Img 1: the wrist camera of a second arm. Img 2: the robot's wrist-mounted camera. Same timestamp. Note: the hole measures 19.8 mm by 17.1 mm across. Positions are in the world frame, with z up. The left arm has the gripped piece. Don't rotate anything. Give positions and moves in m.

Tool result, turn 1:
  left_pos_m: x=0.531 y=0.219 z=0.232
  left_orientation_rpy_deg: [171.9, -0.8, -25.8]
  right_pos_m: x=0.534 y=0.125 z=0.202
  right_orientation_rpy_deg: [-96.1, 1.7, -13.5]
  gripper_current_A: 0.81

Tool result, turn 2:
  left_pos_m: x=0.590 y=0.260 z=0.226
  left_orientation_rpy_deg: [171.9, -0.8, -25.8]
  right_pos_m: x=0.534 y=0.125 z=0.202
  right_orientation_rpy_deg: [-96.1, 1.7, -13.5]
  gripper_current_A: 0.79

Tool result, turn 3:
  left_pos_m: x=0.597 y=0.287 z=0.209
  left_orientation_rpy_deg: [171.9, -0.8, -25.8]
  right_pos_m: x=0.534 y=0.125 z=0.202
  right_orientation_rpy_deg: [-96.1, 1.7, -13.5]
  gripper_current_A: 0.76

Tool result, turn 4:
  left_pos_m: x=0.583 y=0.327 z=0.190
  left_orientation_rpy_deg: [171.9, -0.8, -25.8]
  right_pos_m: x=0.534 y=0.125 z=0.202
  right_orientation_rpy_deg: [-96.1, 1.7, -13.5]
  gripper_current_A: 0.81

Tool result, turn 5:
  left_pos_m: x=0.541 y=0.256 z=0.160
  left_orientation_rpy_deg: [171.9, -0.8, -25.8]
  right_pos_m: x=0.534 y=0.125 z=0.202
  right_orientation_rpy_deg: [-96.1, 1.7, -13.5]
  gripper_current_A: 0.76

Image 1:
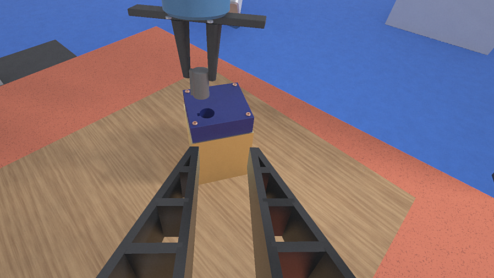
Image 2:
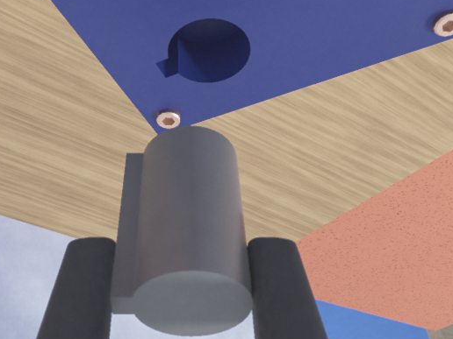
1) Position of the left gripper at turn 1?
x=0.531 y=0.219 z=0.232
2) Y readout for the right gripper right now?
0.125 m
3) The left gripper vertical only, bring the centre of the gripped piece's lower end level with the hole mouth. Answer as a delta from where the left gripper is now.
x=0.000 y=0.000 z=-0.027
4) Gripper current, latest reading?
0.76 A
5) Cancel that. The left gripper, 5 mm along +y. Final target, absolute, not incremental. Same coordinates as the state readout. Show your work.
Now at x=0.541 y=0.256 z=0.160
Move by x=0.000 y=0.005 z=0.000
x: 0.541 + 0.000 = 0.541
y: 0.256 + 0.005 = 0.261
z: 0.160 + 0.000 = 0.160
So: x=0.541 y=0.261 z=0.160
